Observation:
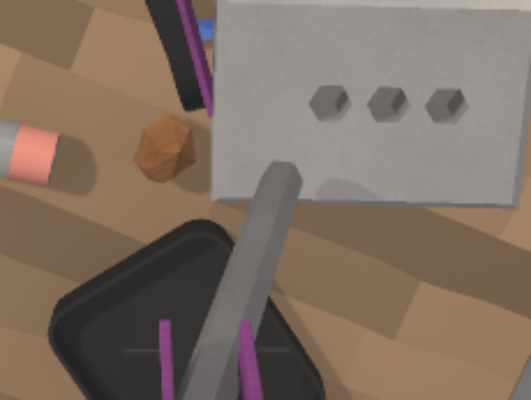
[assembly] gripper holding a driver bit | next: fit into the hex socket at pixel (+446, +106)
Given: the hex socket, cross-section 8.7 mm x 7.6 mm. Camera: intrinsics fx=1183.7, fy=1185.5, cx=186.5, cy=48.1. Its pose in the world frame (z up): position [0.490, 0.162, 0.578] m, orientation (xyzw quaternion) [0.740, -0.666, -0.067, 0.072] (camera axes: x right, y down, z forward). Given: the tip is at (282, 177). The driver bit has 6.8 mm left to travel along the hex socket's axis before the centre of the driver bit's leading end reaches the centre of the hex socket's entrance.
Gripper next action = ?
Tilt the driver bit's rear end 10.8° right and 4.4° farther from the camera, pivoting on its tip. Shift the driver bit 0.035 m right and 0.002 m closer to the camera. Then push it straight in.
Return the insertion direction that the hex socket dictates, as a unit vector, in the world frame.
[0.15, 0.00, -0.99]
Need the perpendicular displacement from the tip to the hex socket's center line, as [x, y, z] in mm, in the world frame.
[15.5, -31.0, 2.3]
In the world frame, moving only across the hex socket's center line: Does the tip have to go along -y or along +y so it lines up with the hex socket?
-y
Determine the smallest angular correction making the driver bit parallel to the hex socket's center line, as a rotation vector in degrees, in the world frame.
[12, 0, 2]
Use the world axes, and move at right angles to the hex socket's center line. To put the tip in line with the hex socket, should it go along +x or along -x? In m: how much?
+x, 0.016 m
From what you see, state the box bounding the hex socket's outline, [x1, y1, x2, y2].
[425, 88, 467, 124]
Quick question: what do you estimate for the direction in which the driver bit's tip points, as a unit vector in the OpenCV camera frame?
[0.22, -0.32, 0.92]
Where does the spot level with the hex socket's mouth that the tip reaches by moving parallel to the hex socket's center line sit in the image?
(280, 162)
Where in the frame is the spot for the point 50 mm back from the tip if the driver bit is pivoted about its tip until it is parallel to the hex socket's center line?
(301, 318)
